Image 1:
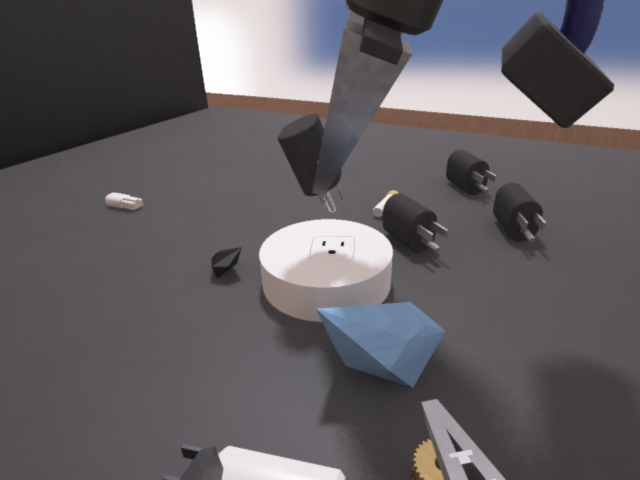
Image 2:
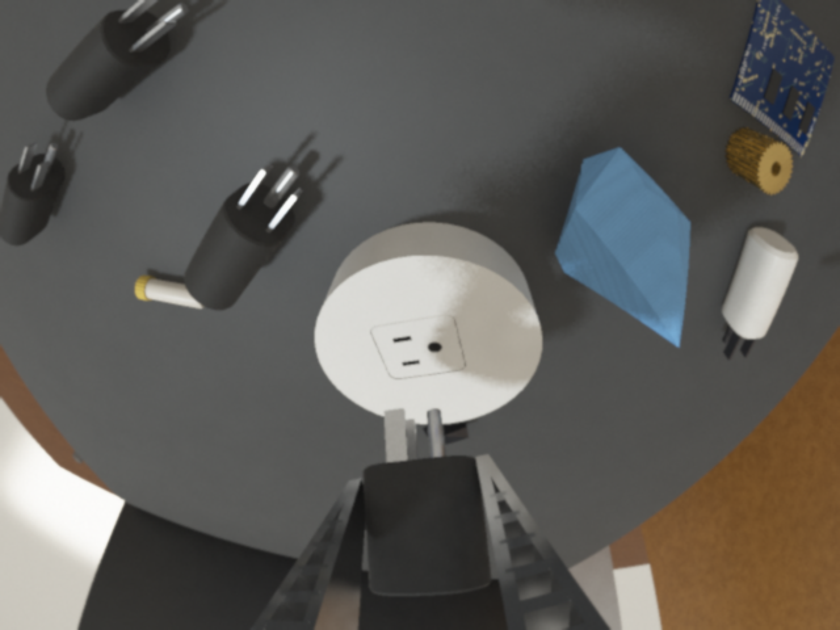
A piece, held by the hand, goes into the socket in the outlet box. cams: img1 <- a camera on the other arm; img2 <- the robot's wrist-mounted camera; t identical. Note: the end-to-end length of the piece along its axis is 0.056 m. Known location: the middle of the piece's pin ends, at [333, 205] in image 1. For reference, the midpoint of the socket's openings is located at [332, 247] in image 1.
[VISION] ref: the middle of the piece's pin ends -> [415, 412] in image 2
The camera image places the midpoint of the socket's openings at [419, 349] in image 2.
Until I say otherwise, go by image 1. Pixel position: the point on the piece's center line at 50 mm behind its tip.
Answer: [301, 134]

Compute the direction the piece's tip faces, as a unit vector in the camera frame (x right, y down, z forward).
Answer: [0.39, 0.80, 0.45]

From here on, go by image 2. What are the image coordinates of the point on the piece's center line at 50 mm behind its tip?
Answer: [429, 570]

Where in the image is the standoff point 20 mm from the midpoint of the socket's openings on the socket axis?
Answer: [416, 389]

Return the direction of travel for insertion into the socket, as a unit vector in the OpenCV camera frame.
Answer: [0.05, -0.62, 0.79]

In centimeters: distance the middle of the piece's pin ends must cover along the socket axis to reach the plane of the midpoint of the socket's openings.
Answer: 3.1 cm

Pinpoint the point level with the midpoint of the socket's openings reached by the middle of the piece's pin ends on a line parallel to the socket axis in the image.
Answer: [420, 346]

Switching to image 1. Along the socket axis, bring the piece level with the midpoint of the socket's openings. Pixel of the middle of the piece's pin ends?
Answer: [334, 248]

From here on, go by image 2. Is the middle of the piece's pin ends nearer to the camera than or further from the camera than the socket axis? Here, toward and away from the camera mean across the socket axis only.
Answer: nearer

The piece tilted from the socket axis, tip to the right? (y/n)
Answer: no

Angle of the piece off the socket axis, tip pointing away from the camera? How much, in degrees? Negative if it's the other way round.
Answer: -20.0

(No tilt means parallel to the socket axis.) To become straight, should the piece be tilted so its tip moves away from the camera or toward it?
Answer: It should be tilted so its tip moves away from the camera.

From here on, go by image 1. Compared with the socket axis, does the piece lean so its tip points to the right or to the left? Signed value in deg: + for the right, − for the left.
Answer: +21.5

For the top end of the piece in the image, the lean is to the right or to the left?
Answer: left
